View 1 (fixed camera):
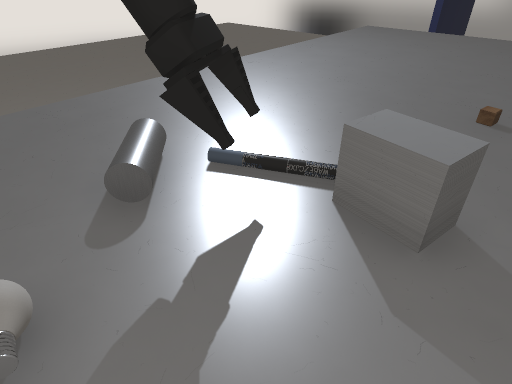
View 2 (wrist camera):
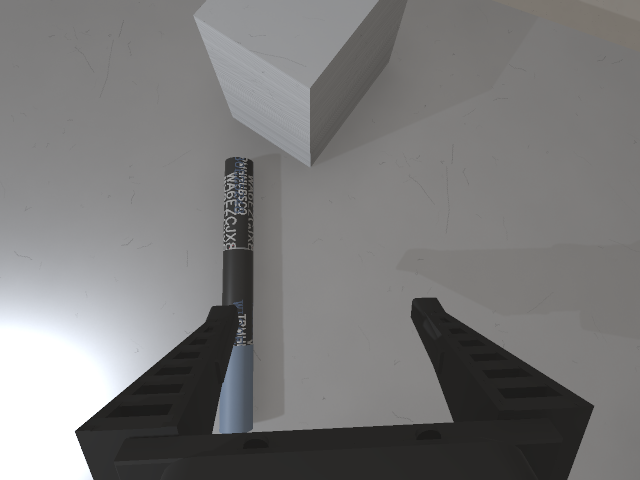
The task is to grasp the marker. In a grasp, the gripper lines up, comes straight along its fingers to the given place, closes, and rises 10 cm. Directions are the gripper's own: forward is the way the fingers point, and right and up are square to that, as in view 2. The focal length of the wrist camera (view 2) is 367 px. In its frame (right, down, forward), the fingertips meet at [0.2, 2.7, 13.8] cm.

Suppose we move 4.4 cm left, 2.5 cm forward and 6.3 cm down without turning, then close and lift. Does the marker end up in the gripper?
Yes

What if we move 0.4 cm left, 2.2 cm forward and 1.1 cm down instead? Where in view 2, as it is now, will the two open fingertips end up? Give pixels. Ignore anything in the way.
[240, 307] and [387, 301]

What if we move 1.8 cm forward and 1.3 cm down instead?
[248, 315] and [396, 310]

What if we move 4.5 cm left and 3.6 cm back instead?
[54, 397] and [288, 386]
